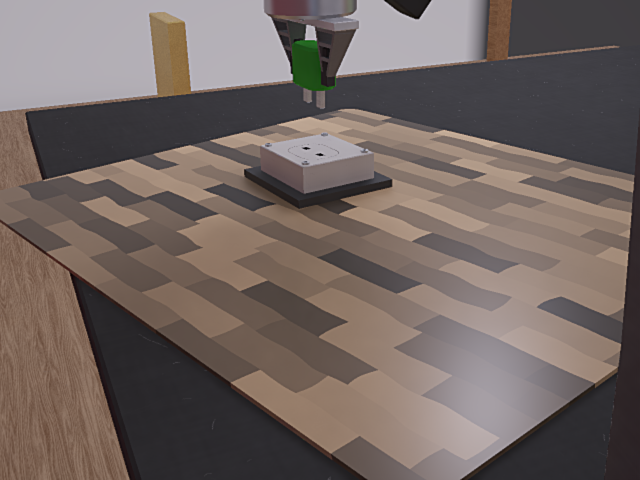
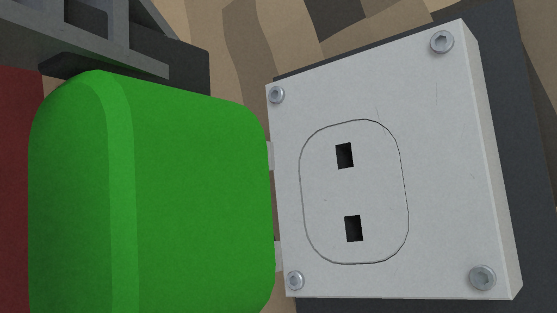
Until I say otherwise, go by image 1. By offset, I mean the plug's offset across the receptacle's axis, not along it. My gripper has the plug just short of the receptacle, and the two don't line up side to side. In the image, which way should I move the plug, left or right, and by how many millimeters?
Left, 1.9 mm
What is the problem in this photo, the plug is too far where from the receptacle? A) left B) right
B
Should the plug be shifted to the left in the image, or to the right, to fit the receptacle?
It should be shifted to the left.
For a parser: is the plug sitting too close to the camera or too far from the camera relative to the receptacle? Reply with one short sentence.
It is too close to the camera.
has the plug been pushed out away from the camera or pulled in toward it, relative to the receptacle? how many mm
pulled in toward the camera, 3.0 mm
